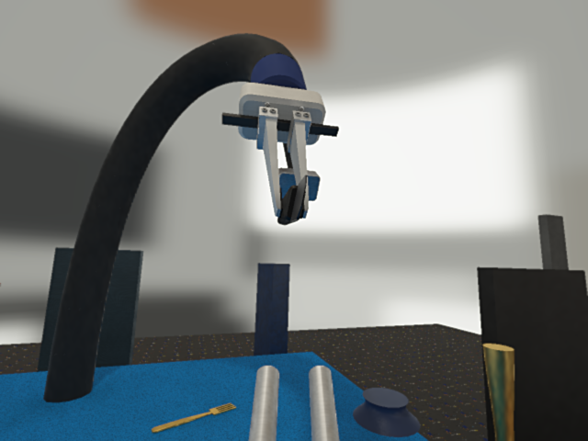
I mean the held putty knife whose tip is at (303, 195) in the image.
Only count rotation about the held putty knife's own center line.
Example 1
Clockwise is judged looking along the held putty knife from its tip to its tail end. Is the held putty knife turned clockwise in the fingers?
Yes
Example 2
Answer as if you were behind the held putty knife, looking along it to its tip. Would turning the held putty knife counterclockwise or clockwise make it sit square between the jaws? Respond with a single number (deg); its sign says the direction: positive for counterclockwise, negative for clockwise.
-9
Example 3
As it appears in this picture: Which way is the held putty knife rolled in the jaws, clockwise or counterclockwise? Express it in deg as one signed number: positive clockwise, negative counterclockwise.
+9
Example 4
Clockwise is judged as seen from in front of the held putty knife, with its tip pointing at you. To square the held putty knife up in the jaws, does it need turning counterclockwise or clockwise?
Counterclockwise
